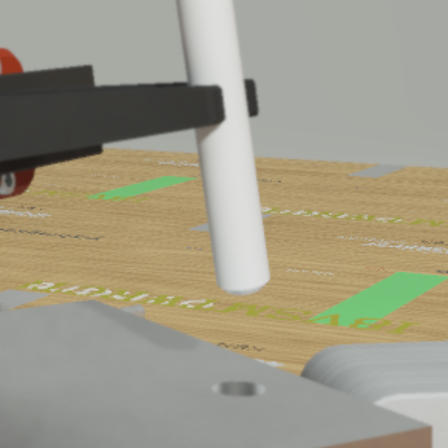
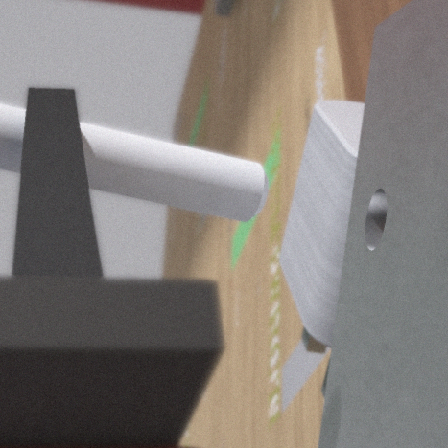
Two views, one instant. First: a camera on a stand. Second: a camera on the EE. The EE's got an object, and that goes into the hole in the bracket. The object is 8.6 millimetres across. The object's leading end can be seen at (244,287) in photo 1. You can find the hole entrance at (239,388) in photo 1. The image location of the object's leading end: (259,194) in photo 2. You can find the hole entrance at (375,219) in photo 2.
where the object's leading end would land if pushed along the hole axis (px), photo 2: (376,210)
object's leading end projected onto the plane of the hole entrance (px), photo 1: (244,390)
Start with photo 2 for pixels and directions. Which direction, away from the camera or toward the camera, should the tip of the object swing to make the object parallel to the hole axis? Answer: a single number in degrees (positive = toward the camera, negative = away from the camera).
+12
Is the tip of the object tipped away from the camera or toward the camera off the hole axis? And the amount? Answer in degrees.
away, 12°
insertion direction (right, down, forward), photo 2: [0.99, 0.13, 0.01]
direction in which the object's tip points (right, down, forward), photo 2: [0.96, 0.19, 0.22]
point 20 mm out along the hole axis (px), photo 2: (235,200)
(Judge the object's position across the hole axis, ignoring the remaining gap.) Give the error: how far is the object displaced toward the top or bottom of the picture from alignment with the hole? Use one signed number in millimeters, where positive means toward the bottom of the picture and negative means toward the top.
-1.3 mm
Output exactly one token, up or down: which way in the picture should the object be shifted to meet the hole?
down
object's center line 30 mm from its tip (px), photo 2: (54,148)
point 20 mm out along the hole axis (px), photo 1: (239,267)
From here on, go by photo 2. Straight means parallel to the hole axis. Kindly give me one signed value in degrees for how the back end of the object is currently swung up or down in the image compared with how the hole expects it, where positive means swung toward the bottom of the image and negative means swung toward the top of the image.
-5°
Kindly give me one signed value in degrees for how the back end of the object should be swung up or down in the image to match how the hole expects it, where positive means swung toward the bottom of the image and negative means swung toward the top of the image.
+5°
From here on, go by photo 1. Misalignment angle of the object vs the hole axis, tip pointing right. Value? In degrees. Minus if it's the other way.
+8
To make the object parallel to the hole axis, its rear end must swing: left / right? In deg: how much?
right, 8°
